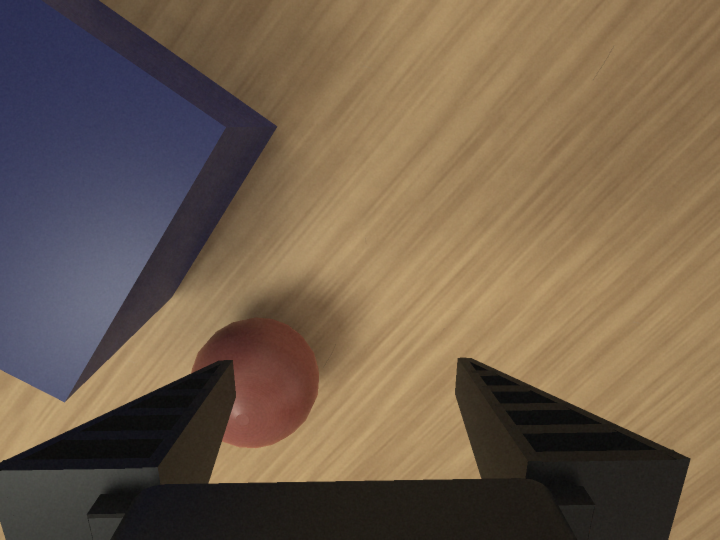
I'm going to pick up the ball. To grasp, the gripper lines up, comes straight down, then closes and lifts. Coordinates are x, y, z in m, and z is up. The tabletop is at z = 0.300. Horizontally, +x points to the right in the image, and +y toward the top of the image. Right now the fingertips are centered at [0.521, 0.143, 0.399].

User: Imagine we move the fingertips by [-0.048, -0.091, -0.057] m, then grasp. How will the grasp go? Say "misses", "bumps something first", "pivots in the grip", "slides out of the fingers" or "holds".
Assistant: misses

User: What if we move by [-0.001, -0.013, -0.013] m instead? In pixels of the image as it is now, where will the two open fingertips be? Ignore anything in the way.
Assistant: [244, 391] and [444, 388]

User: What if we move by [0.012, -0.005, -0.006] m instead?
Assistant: [273, 381] and [484, 378]

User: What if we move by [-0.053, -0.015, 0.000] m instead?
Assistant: [85, 417] and [305, 414]

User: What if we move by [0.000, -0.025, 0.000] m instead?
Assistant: [240, 438] and [451, 435]

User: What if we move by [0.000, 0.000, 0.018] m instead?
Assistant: [220, 409] and [469, 406]

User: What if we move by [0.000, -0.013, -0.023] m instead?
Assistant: [250, 375] and [440, 373]

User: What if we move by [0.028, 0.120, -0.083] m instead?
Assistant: [321, 35] and [494, 36]
